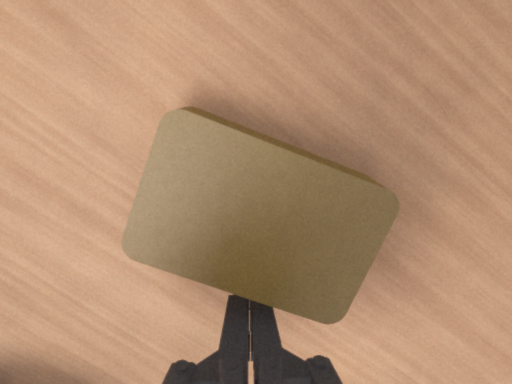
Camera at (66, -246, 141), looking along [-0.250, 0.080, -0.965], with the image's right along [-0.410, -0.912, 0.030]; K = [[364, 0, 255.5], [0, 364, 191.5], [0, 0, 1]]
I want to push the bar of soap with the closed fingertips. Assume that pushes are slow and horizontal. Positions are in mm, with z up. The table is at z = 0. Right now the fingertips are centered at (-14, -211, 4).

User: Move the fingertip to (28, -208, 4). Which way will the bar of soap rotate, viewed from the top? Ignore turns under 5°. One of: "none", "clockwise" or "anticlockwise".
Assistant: clockwise

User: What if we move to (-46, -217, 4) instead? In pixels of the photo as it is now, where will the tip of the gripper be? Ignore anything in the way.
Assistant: (290, 358)

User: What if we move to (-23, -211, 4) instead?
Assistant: (257, 321)
